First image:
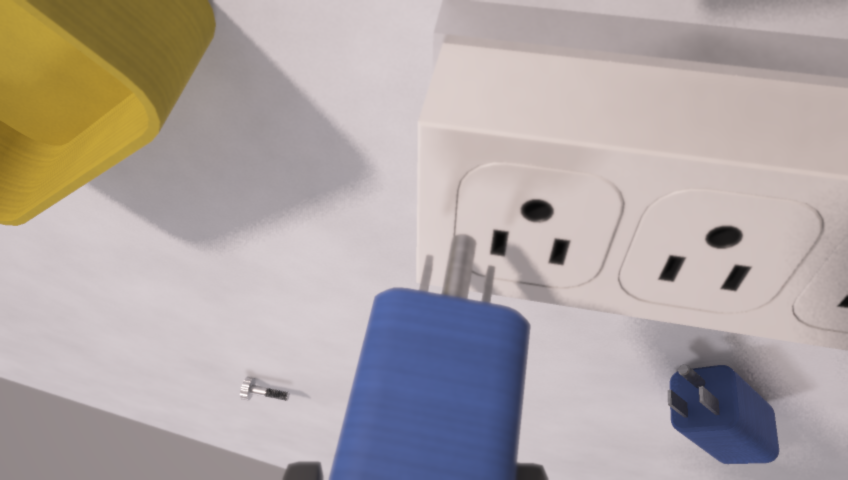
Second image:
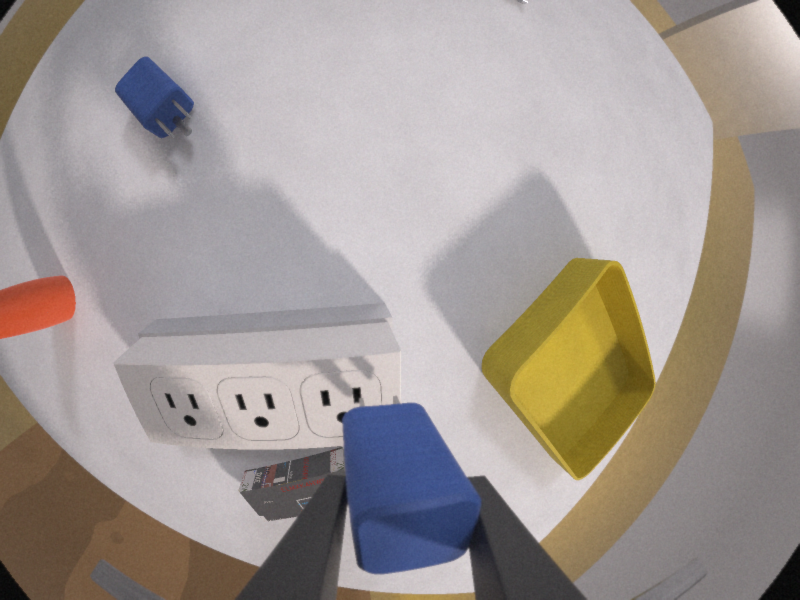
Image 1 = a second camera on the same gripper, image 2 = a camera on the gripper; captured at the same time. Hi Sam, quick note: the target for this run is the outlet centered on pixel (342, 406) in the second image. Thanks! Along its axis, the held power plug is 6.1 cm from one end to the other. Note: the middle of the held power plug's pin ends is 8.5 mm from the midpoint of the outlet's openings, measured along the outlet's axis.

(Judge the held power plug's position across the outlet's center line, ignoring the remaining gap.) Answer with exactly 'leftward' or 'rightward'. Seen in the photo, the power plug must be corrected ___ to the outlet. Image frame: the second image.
leftward
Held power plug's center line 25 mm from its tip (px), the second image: x=389, y=453
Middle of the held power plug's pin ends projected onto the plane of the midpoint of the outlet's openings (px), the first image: x=467, y=224
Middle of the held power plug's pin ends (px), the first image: x=461, y=254

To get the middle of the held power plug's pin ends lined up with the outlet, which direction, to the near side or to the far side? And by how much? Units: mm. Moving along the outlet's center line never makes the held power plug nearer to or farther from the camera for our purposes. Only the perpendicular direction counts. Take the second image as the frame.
0.2 mm to the far side

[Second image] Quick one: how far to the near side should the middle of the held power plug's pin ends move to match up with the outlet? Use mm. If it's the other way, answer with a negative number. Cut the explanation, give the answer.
-0.2

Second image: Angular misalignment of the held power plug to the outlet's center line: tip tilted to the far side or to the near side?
Far side

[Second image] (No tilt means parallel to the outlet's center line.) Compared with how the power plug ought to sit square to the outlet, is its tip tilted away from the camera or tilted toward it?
Away from the camera
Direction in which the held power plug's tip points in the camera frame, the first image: [0.18, -0.84, 0.51]
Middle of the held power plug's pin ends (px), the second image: x=378, y=415
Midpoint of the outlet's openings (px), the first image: x=532, y=231
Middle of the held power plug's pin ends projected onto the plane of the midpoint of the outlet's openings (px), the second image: x=375, y=402

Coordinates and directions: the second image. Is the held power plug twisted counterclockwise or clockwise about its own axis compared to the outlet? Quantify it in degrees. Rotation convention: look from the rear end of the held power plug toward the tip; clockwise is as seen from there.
3° clockwise

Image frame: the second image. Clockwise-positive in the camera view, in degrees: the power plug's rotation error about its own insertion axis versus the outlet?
3°
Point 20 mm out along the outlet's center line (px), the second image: x=345, y=441
